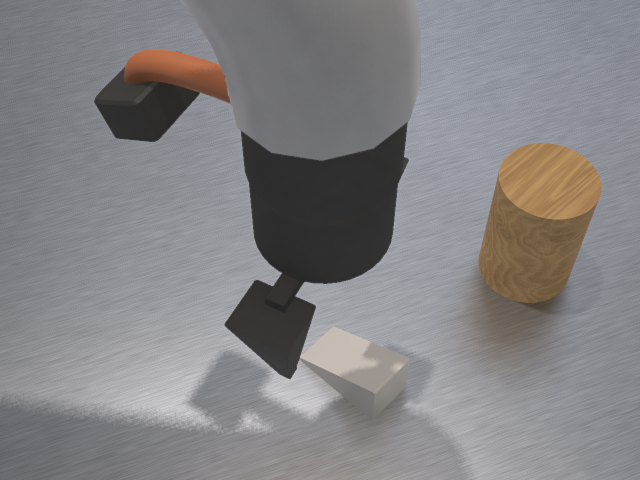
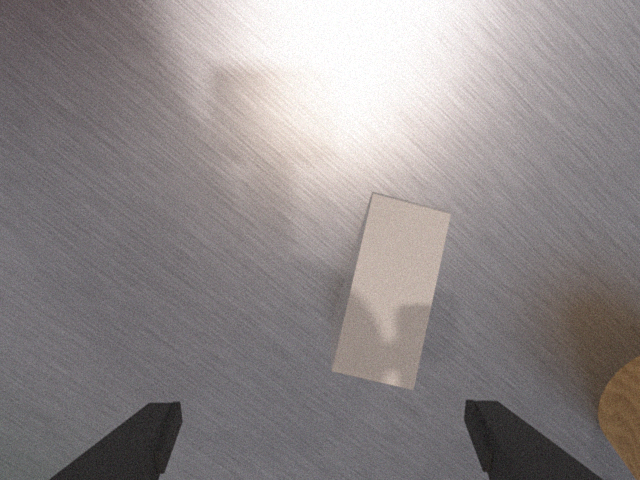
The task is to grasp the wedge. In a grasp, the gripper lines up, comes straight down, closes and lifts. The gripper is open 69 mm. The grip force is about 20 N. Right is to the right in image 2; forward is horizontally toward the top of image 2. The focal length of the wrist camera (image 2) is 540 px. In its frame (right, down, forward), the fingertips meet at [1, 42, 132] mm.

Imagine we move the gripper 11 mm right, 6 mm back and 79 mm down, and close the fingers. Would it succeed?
No

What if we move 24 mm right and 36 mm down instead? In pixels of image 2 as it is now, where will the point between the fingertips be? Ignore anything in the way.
[401, 333]

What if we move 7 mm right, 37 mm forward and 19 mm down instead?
[348, 241]
